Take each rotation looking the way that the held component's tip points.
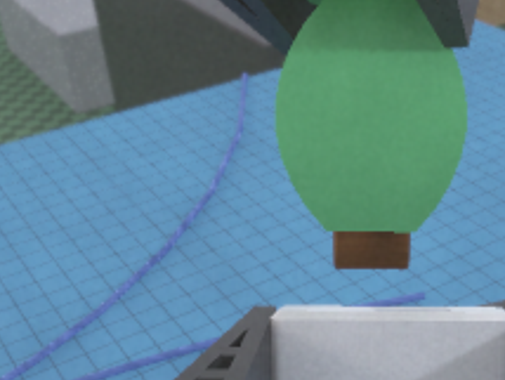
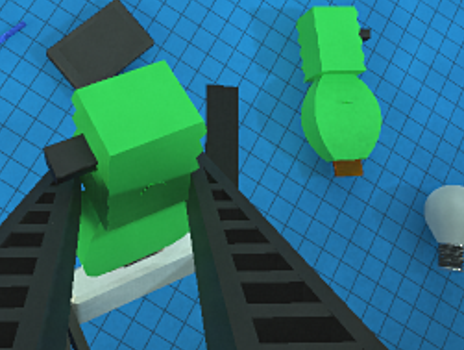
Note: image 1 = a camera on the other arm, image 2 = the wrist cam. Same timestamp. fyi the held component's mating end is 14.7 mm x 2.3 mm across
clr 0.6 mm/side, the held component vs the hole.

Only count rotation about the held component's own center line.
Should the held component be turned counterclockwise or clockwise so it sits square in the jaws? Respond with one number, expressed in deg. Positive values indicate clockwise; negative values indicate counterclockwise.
25
